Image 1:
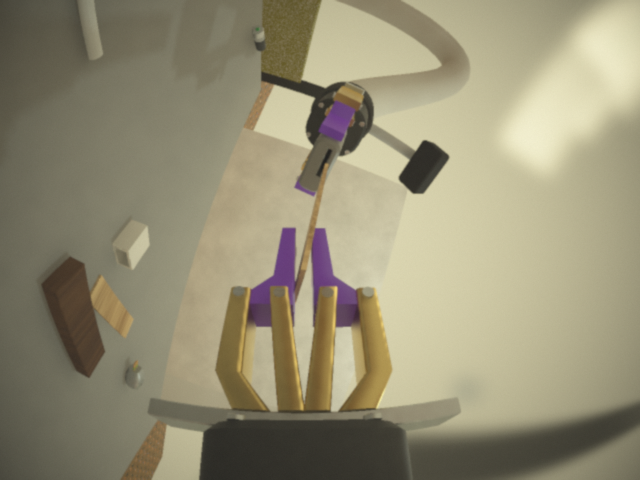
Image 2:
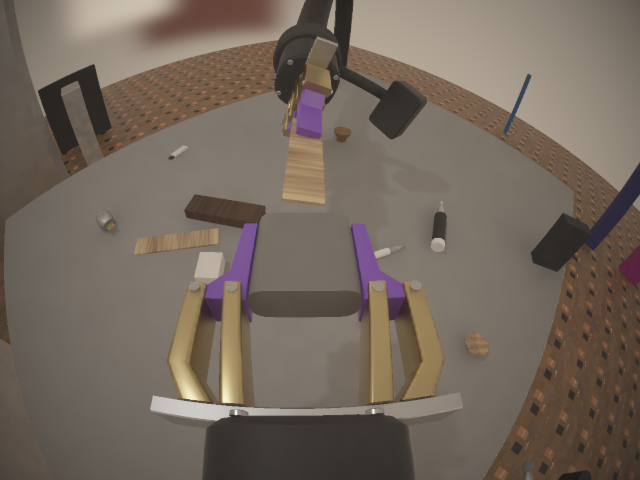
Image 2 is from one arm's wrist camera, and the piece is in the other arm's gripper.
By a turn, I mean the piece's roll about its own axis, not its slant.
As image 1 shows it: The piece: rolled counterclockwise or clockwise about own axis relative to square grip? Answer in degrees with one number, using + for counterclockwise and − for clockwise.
-12
